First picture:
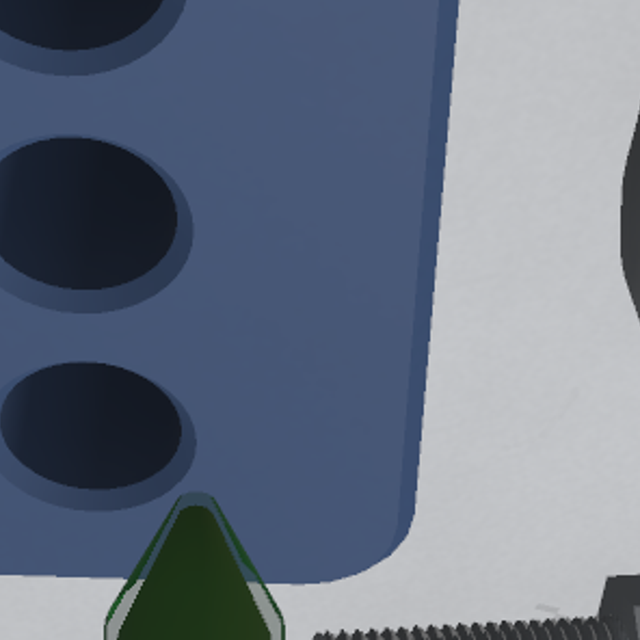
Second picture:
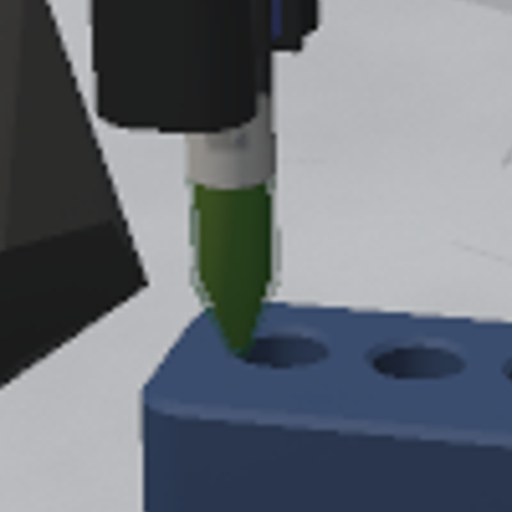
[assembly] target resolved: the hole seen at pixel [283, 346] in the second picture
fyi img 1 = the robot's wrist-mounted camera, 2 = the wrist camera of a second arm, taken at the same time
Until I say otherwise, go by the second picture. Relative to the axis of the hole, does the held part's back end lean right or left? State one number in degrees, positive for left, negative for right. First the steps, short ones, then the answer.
Leading end at (238, 352)
20 mm back along its center line: (231, 173)
If it were straight, that would be at (234, 170)
The difference has a component of 2.7 px left
At about 9.94 px/mm, that's 2.7 / 9.94 = 0.3 mm
Its back end leans asin(0.3 / 20) = 1° that way, so its leading end points right
Answer: 1
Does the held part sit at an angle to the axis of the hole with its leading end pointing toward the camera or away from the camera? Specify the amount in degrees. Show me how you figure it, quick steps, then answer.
If it were straight, the held part would be seen about 66° from end-on
It's seen about 64° from end-on
Its back end leans 66 - 64 = 2° toward the camera, so its leading end points away from the camera
Answer: away, 2°
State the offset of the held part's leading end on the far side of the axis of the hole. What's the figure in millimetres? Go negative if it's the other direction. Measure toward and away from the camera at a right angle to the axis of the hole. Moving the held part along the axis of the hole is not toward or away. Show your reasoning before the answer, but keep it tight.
The second picture: leading end at (238, 352), hole at (283, 346)
The first picture: leading end at (196, 505), hole at (89, 439)
Let g be the gap along the axis, d the offset away from the second picture's camera, and s the offset to the right in the second picture
s ≈ -4.7 mm
In the second picture it looks -0.6 mm out along the axis: 0.92 g + 0.4 d = -0.6
In the first picture it looks 6.0 mm across the axis (right is positive): -0.92 d - 0.38 s = 6.0
Solving: g = 1.3 mm, d = -4.6 mm
Answer: -4.6
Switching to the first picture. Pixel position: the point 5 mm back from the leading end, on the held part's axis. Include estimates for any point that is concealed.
(195, 581)
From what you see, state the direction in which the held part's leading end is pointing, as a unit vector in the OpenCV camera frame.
[0.00, -0.61, 0.79]
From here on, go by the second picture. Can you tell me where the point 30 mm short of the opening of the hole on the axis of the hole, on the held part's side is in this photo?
(278, 73)
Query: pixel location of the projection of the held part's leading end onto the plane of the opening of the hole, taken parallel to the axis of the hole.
(238, 364)
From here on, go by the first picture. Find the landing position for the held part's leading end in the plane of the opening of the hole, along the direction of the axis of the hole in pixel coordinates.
(197, 486)
